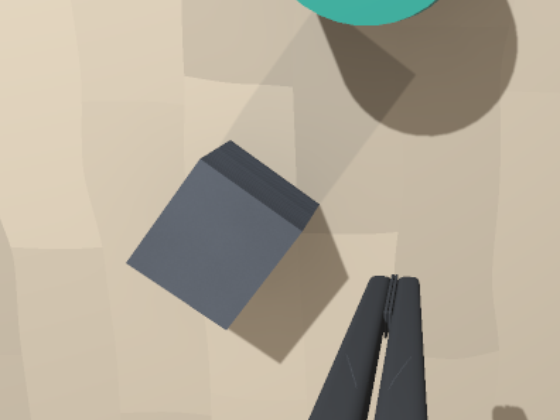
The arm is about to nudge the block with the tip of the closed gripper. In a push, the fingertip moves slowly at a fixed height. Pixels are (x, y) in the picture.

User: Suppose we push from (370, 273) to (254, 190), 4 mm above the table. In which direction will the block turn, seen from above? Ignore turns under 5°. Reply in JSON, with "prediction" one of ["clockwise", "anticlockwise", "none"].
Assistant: {"prediction": "anticlockwise"}
